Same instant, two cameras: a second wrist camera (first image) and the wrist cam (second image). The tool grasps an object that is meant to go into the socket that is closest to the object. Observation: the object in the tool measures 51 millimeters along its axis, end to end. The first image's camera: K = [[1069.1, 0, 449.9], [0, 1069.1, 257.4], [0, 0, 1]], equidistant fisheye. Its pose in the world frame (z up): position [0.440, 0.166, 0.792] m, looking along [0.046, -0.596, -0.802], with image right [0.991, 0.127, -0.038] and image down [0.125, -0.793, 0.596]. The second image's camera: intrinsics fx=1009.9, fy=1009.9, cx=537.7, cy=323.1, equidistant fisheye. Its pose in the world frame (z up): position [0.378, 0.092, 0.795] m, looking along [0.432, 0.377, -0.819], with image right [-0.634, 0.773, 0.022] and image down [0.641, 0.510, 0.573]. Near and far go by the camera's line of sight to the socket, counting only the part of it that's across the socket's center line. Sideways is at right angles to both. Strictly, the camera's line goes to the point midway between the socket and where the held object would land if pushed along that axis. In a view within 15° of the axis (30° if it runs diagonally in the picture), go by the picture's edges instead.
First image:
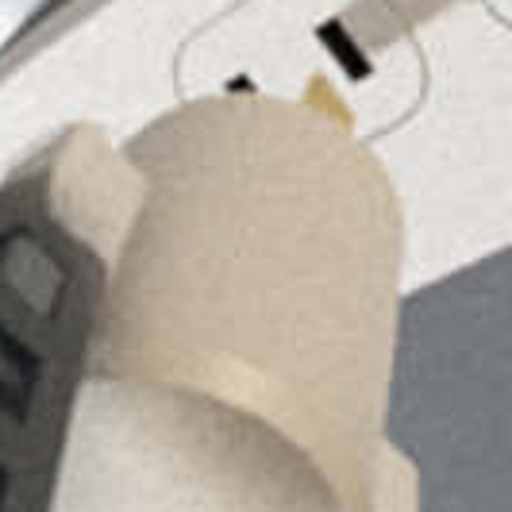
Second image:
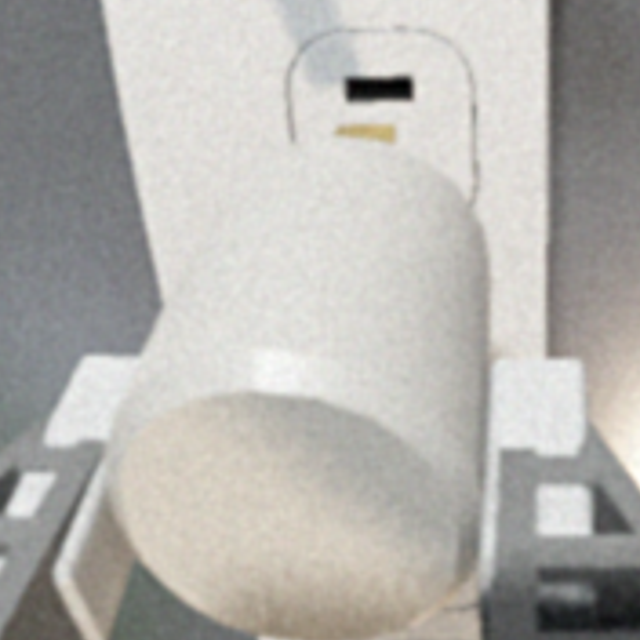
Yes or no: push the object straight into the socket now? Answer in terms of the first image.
Yes. It's lined up and straight, so guide it straight in.
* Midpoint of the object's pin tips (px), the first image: (283, 123)
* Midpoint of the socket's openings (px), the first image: (298, 78)
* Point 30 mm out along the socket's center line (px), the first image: (245, 233)
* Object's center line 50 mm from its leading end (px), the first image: (164, 498)
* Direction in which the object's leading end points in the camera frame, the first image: [0.04, -0.60, 0.80]
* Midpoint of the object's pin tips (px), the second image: (372, 182)
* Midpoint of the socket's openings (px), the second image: (382, 139)
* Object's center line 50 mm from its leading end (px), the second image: (290, 520)
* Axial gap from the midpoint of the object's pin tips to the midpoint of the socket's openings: 10.7 mm
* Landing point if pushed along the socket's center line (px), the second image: (383, 141)
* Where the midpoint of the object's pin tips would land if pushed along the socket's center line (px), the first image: (299, 76)
